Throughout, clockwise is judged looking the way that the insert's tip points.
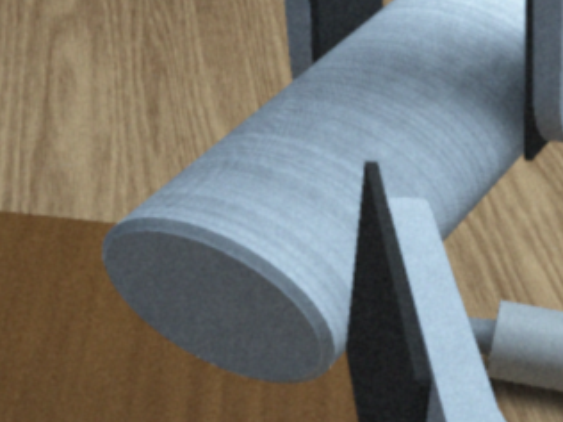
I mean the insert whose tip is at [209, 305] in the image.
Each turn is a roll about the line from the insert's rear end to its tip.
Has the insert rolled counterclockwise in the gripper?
Yes
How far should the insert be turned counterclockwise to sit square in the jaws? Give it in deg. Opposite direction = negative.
-16
